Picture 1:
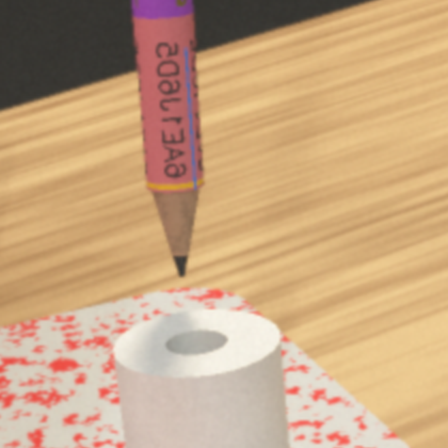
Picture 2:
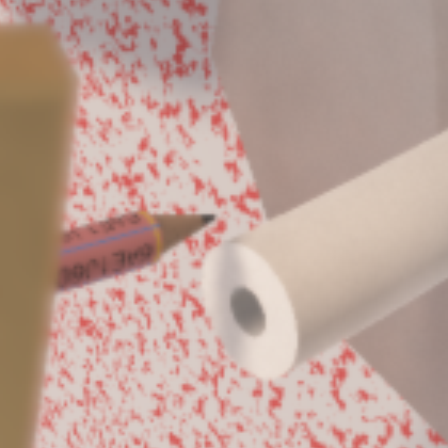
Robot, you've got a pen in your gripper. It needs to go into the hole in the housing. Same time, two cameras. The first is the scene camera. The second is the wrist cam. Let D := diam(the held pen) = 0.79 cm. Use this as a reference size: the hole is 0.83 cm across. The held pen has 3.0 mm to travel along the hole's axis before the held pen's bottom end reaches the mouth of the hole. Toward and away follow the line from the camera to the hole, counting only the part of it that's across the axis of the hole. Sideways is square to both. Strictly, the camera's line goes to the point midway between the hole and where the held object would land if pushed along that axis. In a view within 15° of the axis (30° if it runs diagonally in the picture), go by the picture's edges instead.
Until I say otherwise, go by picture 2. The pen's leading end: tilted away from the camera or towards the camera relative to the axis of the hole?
Away
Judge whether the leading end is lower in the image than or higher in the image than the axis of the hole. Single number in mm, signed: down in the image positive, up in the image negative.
-14.9
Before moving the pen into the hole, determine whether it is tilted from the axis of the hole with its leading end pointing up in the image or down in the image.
Down
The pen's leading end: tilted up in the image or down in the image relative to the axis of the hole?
Down
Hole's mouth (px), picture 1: (196, 342)
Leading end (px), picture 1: (181, 276)
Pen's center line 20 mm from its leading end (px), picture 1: (171, 130)
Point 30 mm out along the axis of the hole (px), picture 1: (173, 123)
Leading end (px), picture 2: (214, 216)
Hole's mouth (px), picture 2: (247, 311)
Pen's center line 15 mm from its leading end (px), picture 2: (131, 241)
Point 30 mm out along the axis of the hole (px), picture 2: (79, 391)
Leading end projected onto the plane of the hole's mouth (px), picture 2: (230, 209)
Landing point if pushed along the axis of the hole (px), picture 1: (184, 297)
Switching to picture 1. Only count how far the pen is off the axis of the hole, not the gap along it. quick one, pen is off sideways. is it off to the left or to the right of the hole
to the left
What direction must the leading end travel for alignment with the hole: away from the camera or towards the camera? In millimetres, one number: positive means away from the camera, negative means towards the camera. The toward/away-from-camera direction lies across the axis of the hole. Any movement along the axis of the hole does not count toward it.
-16.4
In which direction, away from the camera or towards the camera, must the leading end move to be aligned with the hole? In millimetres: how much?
16.4 mm towards
